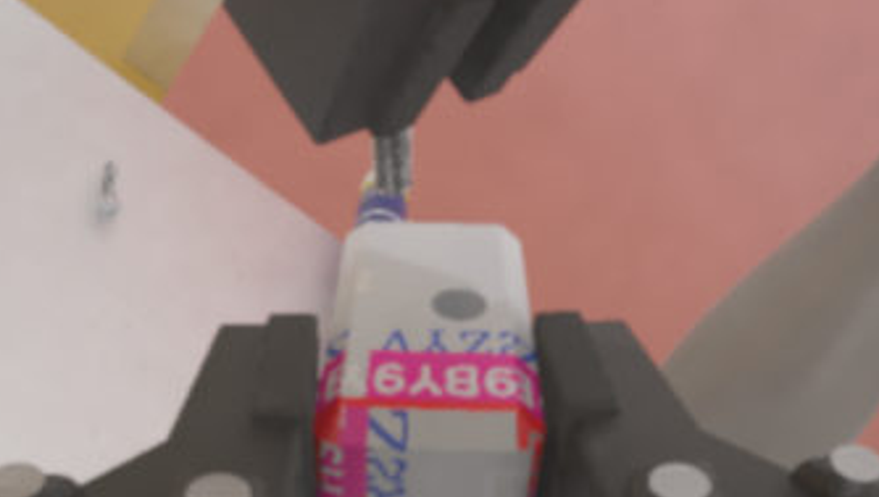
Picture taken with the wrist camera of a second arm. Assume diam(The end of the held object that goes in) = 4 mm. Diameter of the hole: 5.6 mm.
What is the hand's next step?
Shift the held object 7.0 mm to the right and 6.1 mm toward the viewer. Then guide it straight in.

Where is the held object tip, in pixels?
x=392, y=186

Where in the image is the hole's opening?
x=459, y=304

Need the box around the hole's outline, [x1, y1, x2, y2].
[431, 288, 487, 320]

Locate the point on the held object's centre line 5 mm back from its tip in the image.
x=391, y=141

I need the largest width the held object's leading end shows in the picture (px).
38 px

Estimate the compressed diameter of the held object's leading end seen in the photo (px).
18 px

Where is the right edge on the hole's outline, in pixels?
x=487, y=304

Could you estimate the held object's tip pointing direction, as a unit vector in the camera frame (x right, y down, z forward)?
[0.04, 0.91, 0.42]

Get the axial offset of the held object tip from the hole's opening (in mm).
9.7 mm

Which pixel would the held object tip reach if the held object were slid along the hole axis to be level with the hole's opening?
x=391, y=268

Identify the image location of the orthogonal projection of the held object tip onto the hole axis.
x=463, y=219
